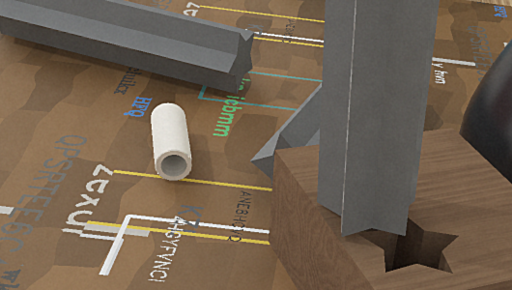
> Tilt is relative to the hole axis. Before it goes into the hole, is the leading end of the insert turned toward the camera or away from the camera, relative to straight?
away

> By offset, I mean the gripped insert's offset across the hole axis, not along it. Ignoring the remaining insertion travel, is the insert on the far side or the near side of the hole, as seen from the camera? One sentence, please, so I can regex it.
It is on the far side.

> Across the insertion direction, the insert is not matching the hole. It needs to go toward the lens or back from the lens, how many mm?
Toward the lens, 9.7 mm.

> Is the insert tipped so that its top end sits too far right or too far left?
left

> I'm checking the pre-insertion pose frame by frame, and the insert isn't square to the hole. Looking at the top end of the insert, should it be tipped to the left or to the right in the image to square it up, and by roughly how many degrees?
To the right, about 3.0°

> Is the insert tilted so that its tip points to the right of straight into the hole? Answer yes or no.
yes

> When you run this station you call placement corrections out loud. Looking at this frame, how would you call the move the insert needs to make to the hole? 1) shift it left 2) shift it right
2

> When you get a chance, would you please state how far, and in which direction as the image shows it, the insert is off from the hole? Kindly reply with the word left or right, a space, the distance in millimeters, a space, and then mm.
left 12.9 mm

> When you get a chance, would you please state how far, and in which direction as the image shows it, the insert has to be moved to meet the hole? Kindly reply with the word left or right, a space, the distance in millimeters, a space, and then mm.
right 12.9 mm
